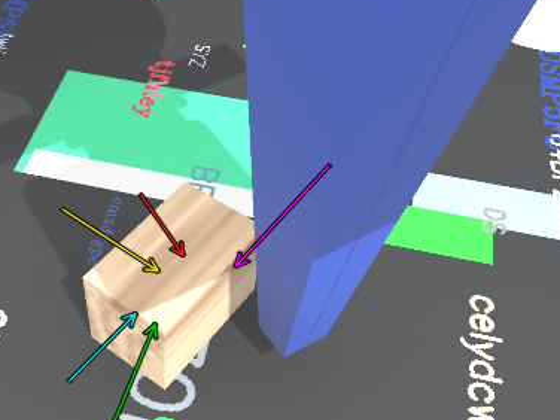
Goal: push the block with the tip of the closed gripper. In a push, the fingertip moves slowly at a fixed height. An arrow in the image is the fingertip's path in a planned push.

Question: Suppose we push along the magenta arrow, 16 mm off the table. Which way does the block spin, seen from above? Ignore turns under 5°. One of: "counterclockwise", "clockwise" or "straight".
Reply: clockwise
